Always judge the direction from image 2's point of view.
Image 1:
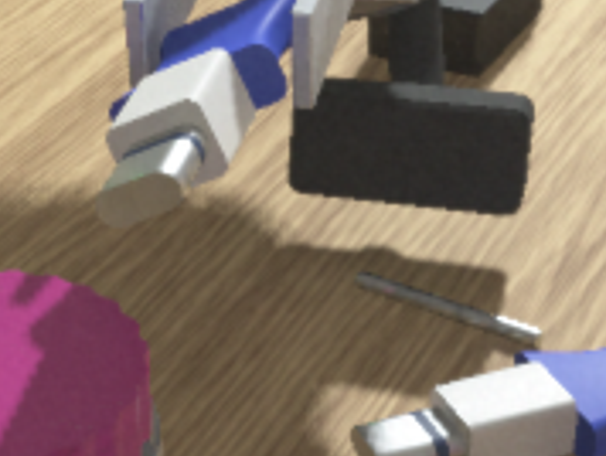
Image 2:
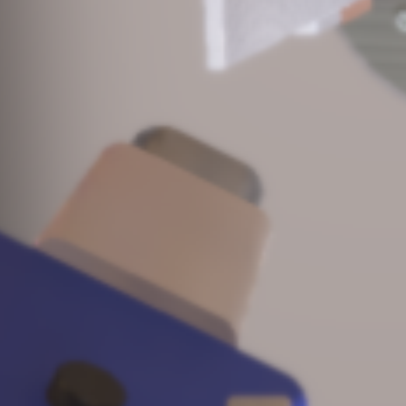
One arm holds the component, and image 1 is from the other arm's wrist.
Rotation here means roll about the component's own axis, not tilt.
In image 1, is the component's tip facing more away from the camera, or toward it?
toward
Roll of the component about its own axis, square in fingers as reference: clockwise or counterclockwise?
clockwise
